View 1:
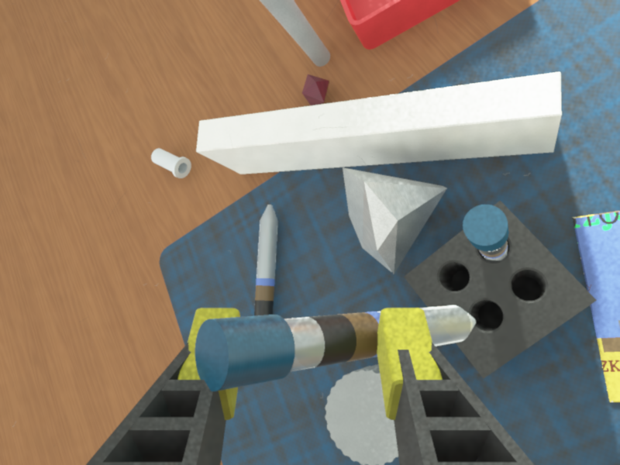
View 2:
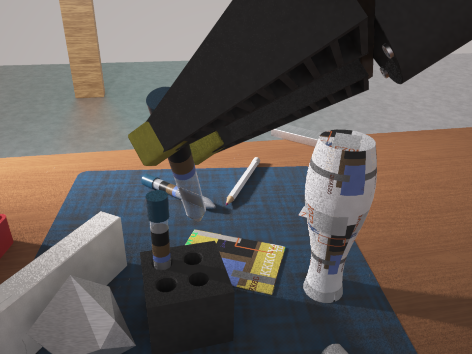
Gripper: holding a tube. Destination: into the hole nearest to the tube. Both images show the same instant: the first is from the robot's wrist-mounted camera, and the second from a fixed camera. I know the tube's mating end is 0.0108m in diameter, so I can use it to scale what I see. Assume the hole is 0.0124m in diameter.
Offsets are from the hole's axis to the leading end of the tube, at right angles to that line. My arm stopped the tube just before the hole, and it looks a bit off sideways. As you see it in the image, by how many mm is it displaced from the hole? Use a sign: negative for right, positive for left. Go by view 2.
-1 mm
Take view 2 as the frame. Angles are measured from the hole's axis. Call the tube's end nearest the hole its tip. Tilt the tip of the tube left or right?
Left
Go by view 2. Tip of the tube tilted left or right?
Right
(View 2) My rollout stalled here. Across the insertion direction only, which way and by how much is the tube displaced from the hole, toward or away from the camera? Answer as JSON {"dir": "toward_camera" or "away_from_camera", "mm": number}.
{"dir": "toward_camera", "mm": 2}
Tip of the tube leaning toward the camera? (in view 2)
No
